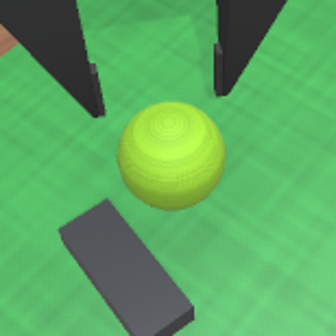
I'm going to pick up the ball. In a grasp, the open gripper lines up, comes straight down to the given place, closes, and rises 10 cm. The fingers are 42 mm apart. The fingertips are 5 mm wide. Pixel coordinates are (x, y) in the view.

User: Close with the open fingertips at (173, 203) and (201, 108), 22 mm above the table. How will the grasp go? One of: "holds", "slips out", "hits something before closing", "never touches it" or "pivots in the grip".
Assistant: holds
